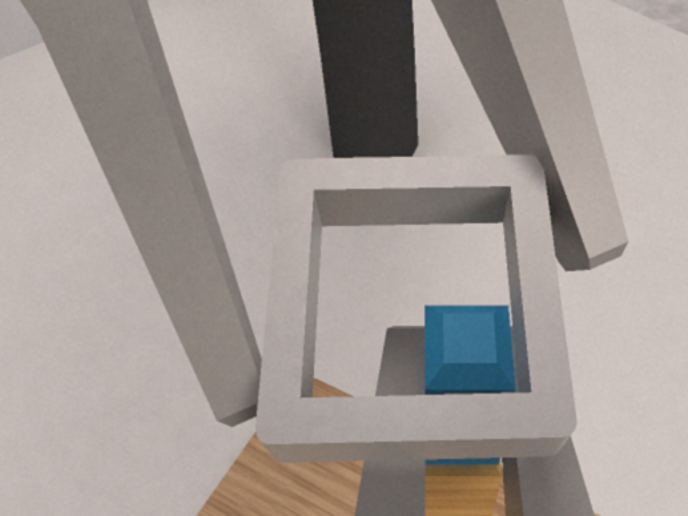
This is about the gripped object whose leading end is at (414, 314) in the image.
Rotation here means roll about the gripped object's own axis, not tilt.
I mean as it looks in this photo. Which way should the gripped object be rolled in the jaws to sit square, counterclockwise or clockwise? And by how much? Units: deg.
Counterclockwise, 22°

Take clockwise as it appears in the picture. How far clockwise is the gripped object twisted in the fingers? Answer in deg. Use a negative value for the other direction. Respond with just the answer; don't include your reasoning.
22

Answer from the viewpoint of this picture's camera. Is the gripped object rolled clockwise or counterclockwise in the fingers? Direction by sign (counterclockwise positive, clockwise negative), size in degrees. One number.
-22

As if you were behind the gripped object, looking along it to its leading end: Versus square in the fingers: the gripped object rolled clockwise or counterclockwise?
Clockwise
